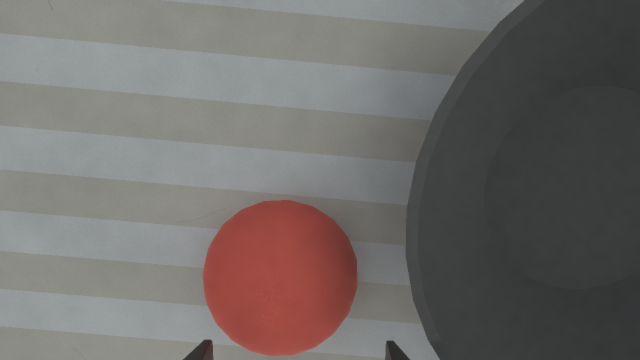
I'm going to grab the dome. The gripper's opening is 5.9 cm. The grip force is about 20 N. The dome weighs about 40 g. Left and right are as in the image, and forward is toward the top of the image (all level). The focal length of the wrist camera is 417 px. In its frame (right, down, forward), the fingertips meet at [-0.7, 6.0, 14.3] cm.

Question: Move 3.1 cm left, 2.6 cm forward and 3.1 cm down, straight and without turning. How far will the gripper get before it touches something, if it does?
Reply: About 2.4 cm
